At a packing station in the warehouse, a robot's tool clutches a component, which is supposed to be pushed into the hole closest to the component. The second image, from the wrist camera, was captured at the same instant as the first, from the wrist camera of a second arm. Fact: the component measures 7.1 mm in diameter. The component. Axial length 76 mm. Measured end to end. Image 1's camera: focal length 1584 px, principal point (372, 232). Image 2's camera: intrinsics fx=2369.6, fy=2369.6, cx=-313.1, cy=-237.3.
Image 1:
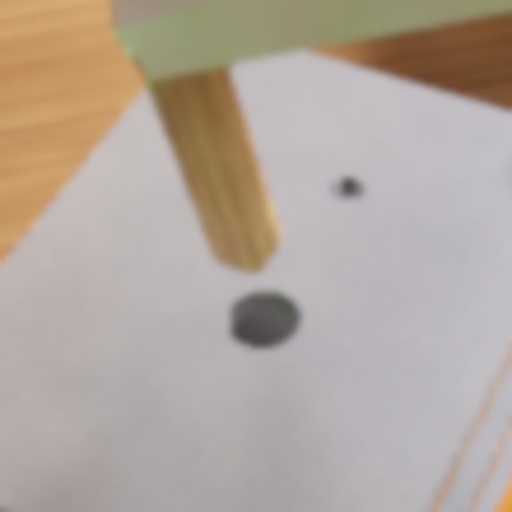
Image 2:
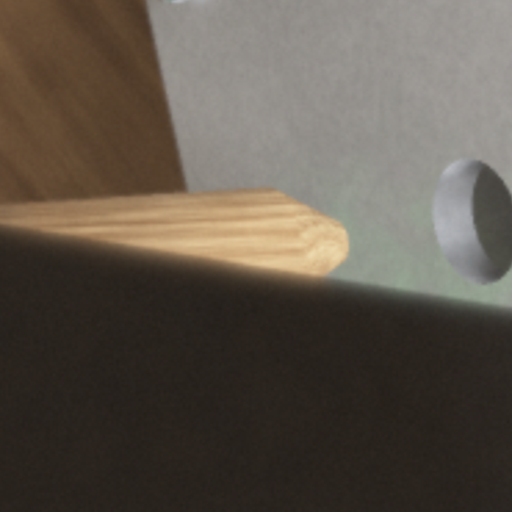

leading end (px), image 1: (254, 263)
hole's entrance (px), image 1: (263, 319)
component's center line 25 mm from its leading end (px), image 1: (196, 101)
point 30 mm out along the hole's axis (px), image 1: (241, 104)
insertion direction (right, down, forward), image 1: [0.01, 0.68, 0.74]
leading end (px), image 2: (338, 241)
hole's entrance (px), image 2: (475, 221)
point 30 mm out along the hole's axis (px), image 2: (63, 266)
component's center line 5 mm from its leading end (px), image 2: (263, 246)
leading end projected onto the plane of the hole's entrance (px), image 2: (464, 227)
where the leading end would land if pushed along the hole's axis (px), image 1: (260, 327)
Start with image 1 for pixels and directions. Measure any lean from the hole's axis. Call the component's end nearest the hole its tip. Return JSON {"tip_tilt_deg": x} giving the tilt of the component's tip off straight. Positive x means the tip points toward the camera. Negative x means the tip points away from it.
{"tip_tilt_deg": -7}
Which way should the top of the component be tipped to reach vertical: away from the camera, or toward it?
away
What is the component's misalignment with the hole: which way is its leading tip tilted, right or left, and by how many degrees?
Right, 8 degrees
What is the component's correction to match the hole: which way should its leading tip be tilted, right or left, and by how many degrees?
Left, 8 degrees
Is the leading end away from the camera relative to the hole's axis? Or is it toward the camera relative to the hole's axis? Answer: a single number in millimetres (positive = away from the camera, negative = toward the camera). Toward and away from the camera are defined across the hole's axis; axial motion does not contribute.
-1.0
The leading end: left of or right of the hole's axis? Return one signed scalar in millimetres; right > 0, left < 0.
-0.4
